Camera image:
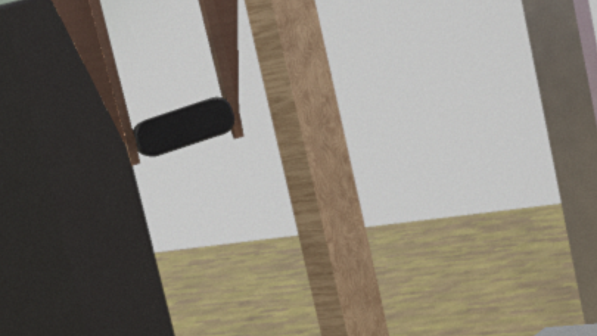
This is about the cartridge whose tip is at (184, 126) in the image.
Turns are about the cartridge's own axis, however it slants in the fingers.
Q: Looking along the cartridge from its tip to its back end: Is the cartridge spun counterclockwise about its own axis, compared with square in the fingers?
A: Yes

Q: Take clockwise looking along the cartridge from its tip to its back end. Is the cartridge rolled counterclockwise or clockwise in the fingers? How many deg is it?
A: 4 deg counterclockwise
